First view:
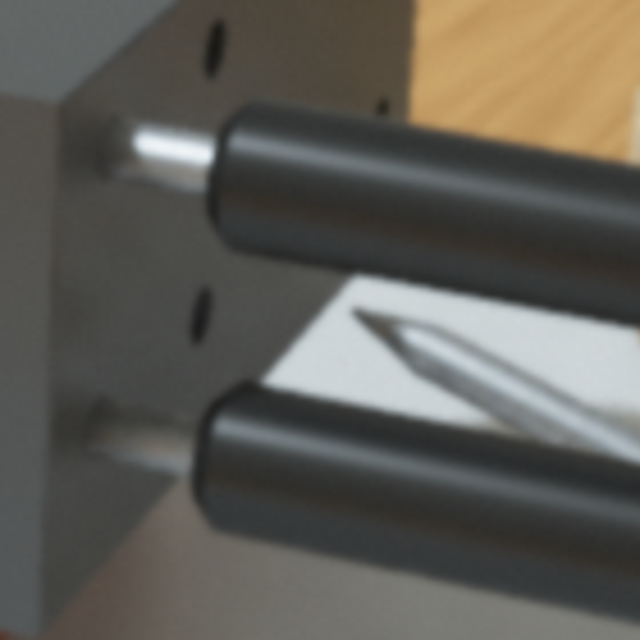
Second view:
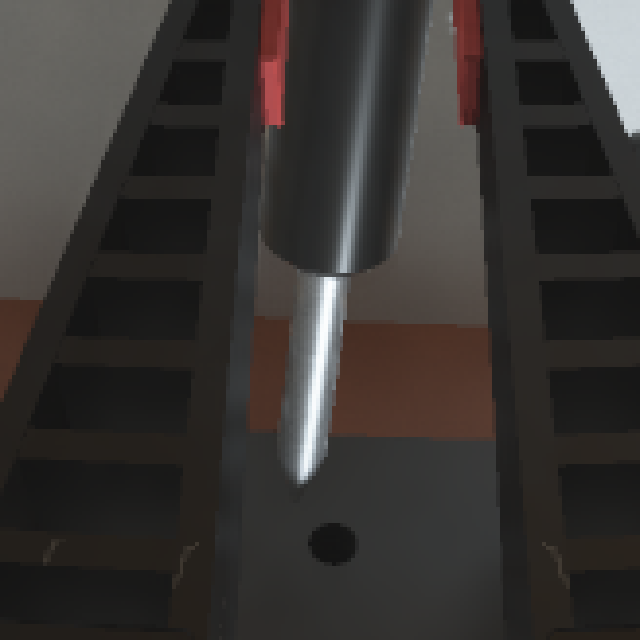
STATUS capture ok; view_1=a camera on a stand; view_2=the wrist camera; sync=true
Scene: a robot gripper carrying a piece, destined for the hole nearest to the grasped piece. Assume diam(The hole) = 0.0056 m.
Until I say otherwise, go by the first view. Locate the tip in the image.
[351, 309]

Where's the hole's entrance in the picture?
[201, 315]

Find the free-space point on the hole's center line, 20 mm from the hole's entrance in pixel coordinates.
[412, 357]

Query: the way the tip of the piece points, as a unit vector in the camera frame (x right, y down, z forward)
[-0.84, -0.45, 0.31]

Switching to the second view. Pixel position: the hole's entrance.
[333, 543]

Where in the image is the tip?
[294, 501]

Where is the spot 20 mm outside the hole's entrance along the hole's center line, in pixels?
[343, 459]

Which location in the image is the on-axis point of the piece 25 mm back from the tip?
[317, 324]

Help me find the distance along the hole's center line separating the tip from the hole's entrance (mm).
12.6 mm

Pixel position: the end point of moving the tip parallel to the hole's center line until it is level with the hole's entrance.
[291, 551]

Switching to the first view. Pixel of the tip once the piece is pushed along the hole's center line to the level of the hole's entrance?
[219, 283]

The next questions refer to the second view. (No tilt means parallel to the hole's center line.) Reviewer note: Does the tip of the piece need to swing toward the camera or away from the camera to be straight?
The tip needs to swing 17° away from the camera.

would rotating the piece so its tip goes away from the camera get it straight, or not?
yes

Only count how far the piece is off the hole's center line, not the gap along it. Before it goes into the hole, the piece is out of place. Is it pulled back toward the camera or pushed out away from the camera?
Pulled back

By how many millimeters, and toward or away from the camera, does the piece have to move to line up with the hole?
1.6 mm away from the camera.

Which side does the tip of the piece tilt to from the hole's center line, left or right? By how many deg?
left, 2°

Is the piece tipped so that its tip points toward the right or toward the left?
Its tip points toward the left.
